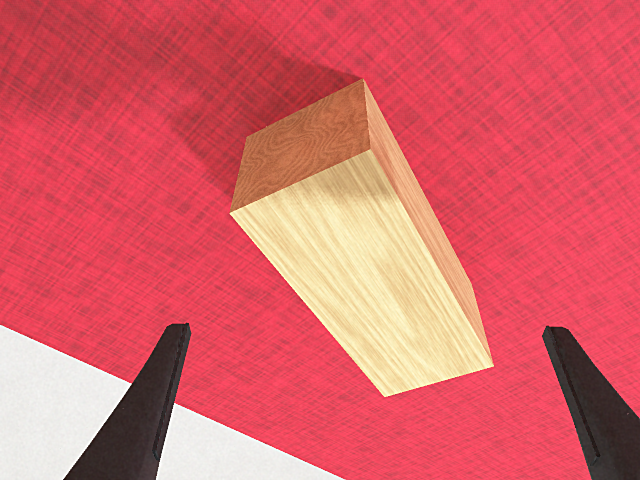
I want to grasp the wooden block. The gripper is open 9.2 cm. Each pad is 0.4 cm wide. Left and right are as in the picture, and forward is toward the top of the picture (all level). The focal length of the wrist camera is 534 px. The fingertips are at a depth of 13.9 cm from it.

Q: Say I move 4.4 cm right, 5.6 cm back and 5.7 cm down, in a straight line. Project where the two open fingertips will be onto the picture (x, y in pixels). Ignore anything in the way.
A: (347, 307) and (572, 308)

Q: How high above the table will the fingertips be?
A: 3.8 cm

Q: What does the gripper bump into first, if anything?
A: The wooden block

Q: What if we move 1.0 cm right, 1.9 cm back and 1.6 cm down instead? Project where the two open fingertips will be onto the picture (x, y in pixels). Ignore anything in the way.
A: (242, 326) and (543, 328)

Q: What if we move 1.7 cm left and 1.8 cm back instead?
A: (142, 367) and (466, 370)

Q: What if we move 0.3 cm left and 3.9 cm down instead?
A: (206, 230) and (497, 232)

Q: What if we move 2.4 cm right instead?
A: (283, 328) and (638, 331)

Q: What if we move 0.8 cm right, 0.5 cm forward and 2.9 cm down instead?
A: (232, 239) and (544, 241)
